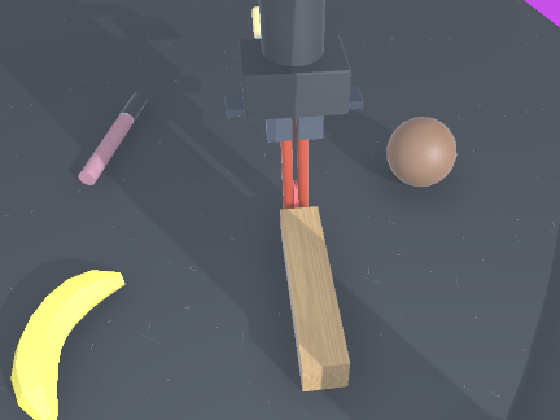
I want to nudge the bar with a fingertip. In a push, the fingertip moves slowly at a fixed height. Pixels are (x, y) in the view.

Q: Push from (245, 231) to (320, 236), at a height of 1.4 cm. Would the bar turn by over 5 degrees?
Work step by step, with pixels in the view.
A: In the view, it goes mostly right.
The center of mass is at (310, 290).
The push's line passes above the center of mass.
Pushing right, above the center of mass, turns it clockwise.
Answer: Yes
